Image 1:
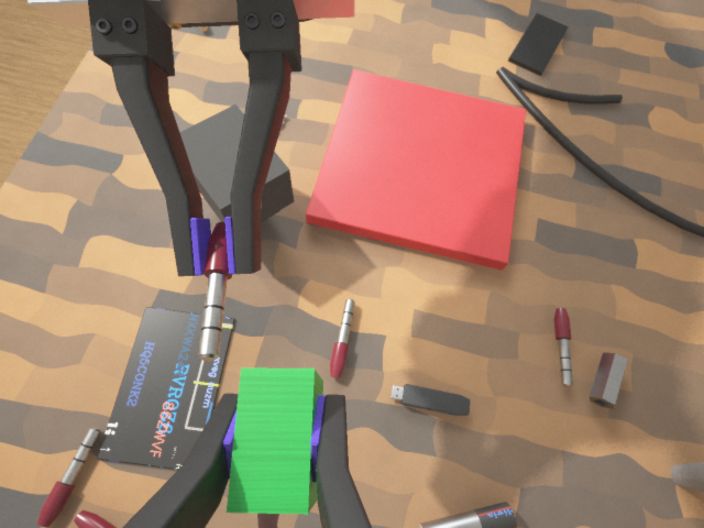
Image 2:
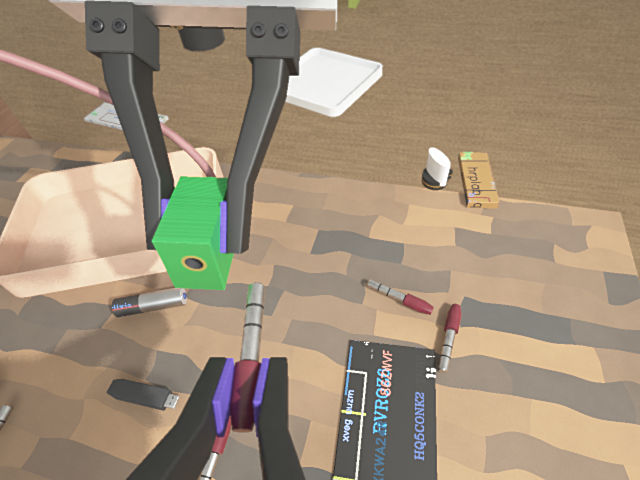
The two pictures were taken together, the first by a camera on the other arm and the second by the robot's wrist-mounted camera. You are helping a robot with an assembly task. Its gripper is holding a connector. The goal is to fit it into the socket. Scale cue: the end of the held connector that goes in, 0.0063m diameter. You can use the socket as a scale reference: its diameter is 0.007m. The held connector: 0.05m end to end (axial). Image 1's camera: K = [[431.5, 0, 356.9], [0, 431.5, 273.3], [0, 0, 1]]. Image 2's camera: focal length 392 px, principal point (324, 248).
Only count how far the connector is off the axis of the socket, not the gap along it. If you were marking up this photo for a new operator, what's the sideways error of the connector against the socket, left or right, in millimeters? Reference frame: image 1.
Left, 21.6 mm
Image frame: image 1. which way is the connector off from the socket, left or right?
left
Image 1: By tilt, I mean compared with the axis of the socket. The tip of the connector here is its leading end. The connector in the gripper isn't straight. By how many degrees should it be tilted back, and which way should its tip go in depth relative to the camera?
7°, tip away from the camera
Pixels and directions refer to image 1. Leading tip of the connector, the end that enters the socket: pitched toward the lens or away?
Toward the lens
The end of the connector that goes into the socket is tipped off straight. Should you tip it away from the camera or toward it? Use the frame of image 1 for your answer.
away
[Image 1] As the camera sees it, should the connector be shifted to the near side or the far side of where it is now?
the near side
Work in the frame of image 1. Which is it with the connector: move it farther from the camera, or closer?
Move it closer to the camera, 11.3 mm.
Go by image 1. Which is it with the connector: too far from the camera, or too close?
Too far from the camera, 11.3 mm.
